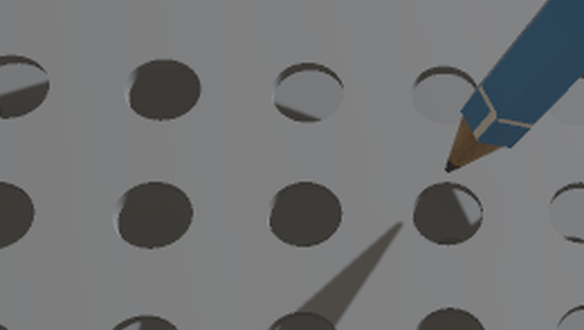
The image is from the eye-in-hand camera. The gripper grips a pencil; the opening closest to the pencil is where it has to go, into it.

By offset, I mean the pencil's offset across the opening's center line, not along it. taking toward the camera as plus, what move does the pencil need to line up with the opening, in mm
+4.6 mm
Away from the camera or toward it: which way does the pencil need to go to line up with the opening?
toward
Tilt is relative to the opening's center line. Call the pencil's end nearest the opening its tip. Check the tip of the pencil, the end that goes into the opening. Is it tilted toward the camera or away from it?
Away from it
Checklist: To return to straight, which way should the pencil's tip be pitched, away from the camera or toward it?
The tip should be pitched 3° toward the camera.
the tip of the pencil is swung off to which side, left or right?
left
